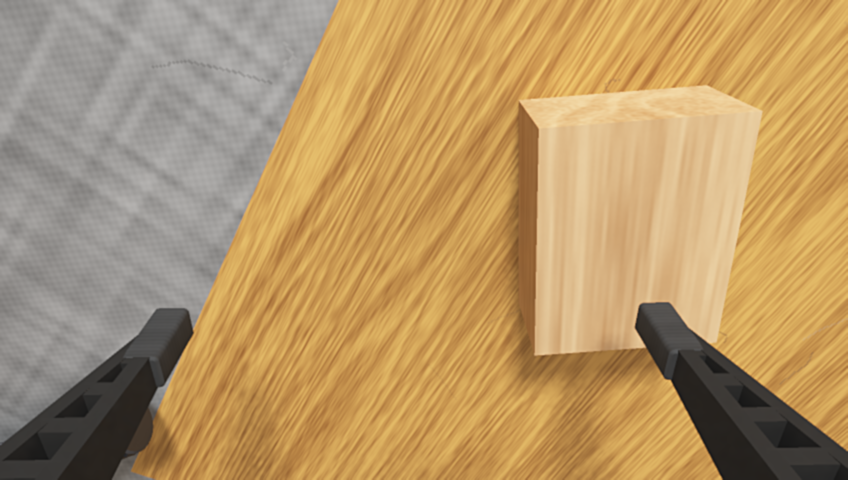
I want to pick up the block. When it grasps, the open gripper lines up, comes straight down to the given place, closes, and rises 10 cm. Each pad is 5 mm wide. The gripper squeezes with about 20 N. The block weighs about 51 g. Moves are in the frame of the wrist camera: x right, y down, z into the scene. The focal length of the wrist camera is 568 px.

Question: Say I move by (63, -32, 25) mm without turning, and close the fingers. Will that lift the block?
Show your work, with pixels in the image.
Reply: Open fingertips: (468, 187) and (835, 184)
Their height above the table: 12 mm
Way in: clear.
The fingers overlap it by 15 mm from their tips.
Width at the pads: 49 mm
Once gripped, the pads press on it head-on.
Weight: about 51 g
Center of mass: (618, 223), 10 mm horizontally from the middle of where it's gripped
The pads can hold that.
Answer: Yes.

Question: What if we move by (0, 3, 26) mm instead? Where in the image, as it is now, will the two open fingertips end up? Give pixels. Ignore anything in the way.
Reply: (232, 319) and (599, 314)
